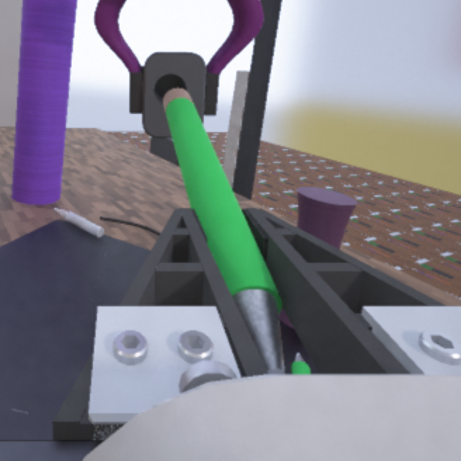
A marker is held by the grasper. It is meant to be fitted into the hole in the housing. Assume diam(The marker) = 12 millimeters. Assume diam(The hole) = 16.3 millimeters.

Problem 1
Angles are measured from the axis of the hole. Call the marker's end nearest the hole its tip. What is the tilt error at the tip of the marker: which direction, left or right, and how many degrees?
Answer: Left, 5°
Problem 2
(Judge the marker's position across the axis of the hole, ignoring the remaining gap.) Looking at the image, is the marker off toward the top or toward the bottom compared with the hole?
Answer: It's off toward the bottom of the image.
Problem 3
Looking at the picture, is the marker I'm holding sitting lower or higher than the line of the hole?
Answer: lower
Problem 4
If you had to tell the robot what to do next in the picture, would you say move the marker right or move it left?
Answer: I'd say move it left.
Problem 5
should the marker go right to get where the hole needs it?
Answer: no
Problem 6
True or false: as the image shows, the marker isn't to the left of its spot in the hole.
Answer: True
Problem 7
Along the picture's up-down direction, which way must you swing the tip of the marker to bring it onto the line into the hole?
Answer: Downward
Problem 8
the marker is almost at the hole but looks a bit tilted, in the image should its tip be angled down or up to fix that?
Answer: its tip should be angled down.
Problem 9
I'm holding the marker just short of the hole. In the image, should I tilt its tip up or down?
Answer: Down
